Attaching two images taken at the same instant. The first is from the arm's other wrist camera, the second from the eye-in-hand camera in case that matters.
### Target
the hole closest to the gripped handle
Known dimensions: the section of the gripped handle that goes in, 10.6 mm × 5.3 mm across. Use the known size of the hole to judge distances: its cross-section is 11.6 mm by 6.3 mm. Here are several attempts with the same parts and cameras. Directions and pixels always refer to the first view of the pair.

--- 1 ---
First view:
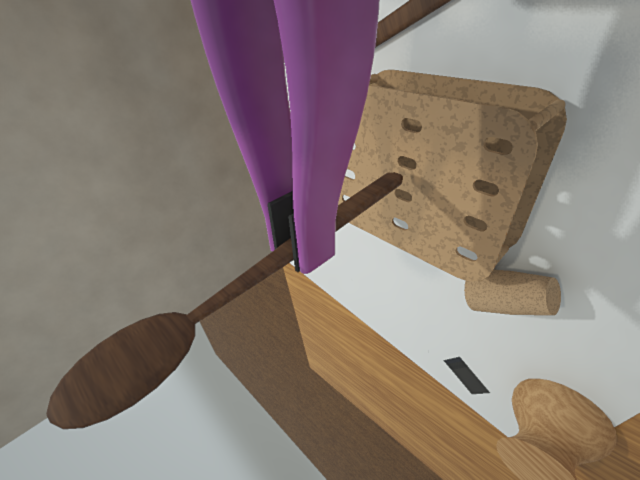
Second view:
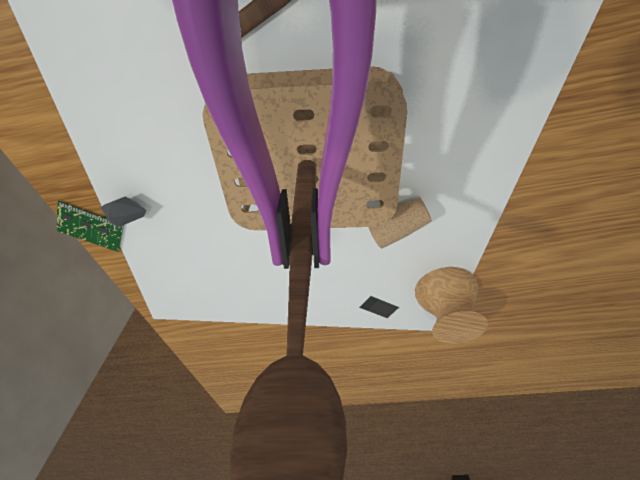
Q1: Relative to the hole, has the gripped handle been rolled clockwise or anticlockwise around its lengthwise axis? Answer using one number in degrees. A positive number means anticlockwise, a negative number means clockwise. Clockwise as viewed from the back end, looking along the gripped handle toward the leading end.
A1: -1

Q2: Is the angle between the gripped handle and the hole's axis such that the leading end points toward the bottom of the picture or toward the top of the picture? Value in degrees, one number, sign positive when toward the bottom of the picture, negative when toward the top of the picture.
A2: -2

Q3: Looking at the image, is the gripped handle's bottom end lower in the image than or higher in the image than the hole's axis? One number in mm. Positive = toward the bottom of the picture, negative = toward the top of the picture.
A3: 3.3

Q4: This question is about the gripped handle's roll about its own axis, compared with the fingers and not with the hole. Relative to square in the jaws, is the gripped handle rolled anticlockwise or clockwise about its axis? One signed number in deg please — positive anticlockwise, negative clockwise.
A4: 0

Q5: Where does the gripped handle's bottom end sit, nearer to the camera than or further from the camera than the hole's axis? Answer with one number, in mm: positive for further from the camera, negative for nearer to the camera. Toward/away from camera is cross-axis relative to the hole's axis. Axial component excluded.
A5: 2.5
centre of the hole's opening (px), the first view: [406, 163]

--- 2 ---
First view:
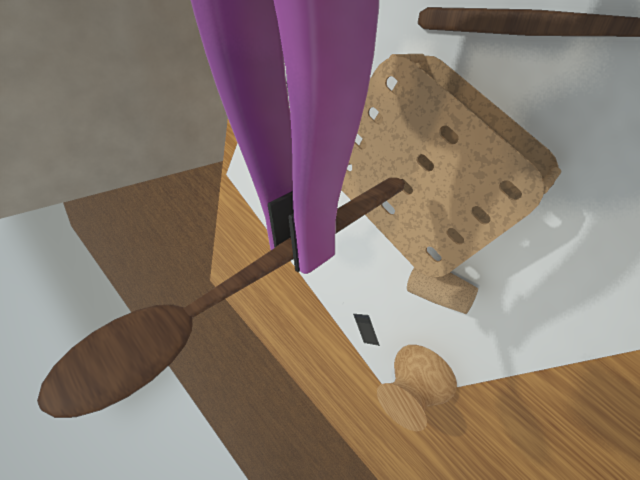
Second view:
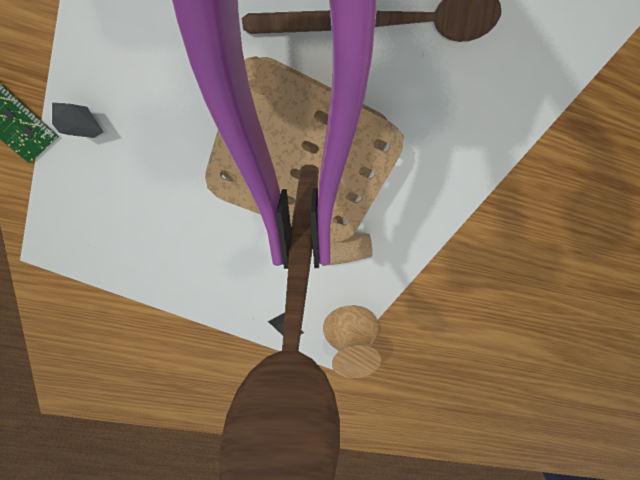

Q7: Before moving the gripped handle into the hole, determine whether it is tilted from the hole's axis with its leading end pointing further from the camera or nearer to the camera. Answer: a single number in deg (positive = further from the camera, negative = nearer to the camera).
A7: -8

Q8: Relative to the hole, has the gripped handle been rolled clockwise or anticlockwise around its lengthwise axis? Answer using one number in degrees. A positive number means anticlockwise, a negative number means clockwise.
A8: 23

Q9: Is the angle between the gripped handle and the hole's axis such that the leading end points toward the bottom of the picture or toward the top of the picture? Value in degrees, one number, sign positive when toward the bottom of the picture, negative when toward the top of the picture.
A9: -3

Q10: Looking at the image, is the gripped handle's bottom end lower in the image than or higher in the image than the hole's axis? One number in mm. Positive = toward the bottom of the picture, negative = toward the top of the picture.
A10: 2.6

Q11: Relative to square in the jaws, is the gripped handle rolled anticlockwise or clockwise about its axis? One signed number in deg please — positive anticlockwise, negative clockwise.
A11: -4

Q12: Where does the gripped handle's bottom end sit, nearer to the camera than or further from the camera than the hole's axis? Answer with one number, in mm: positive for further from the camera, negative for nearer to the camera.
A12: 3.5
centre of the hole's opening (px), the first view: [425, 163]

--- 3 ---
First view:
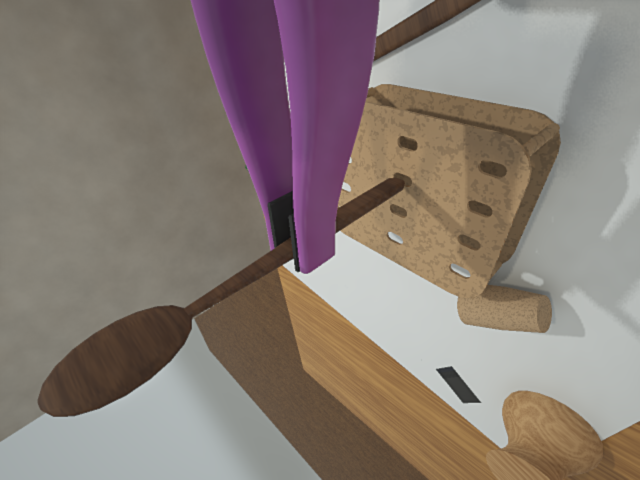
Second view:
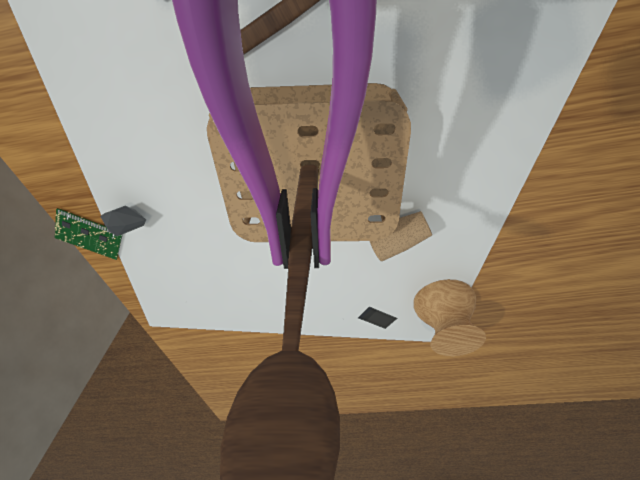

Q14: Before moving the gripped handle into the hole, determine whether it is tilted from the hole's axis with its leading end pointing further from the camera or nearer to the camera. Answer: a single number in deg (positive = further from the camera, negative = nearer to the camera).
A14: 0

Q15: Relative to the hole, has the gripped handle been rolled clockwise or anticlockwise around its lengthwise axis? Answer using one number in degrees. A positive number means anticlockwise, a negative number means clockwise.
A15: 0

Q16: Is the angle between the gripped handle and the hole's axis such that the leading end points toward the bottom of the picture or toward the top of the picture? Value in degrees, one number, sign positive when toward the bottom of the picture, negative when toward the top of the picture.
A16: 0

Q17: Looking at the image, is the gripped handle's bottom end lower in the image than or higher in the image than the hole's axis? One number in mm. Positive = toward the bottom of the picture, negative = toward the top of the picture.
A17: 0.0

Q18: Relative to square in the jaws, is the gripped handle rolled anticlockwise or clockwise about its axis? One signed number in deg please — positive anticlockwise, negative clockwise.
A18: 0

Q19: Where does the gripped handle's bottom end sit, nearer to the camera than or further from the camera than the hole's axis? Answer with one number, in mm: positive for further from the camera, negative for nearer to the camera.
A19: 0.0
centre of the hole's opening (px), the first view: [402, 179]

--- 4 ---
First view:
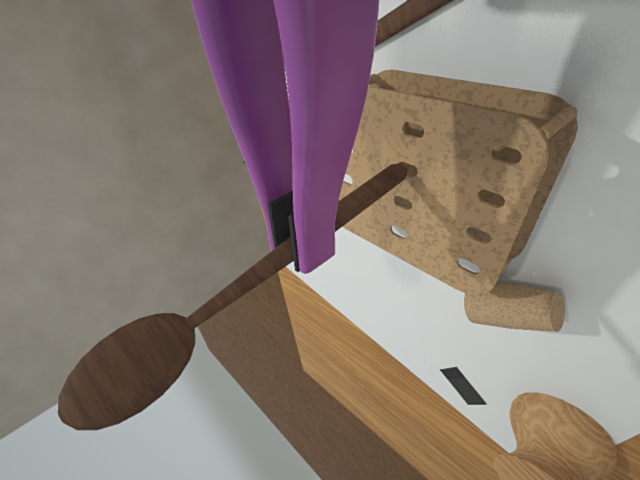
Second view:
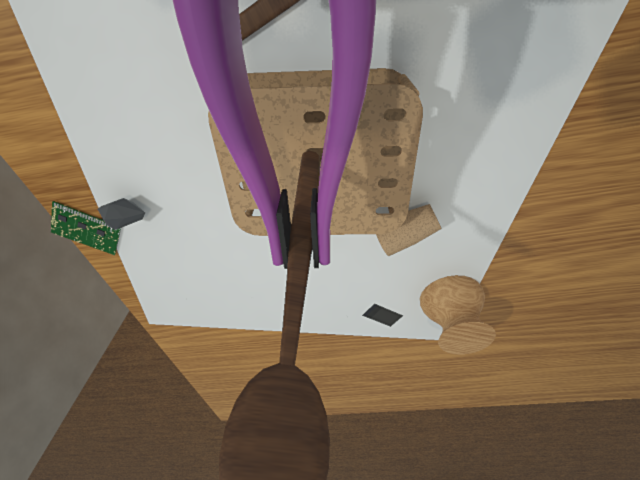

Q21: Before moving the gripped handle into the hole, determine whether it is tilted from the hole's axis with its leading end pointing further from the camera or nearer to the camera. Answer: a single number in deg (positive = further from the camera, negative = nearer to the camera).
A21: -6

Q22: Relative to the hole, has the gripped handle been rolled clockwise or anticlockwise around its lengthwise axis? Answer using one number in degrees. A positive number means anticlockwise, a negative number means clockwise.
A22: -18

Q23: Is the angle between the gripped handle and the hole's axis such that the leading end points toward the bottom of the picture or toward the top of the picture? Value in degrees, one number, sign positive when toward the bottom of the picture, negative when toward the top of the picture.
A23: -4

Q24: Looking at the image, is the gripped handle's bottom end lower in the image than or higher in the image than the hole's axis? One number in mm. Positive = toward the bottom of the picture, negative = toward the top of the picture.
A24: -1.7

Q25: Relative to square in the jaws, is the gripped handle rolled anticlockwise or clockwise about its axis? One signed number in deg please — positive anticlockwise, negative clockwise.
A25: -18

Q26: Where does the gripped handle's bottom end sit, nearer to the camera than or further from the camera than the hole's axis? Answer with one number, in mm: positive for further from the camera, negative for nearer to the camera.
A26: 1.7
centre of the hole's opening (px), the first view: [407, 169]
